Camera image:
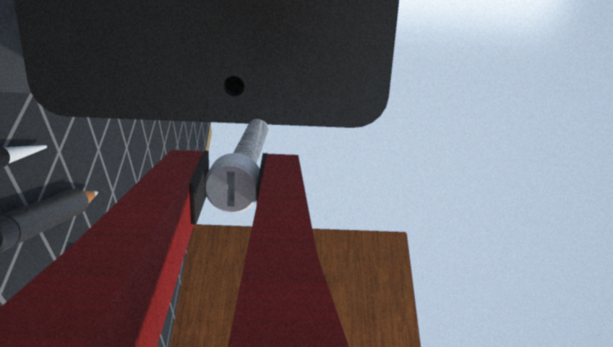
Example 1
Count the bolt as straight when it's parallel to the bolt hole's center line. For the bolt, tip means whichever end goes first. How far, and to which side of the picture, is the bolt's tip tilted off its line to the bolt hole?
4° to the right
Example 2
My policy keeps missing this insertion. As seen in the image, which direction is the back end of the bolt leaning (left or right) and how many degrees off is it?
Left, 4 degrees
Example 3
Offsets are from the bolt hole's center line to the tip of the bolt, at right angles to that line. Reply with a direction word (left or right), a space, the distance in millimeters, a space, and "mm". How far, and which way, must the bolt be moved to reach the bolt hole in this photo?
left 10.0 mm
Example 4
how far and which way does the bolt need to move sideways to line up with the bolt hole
10.0 mm left
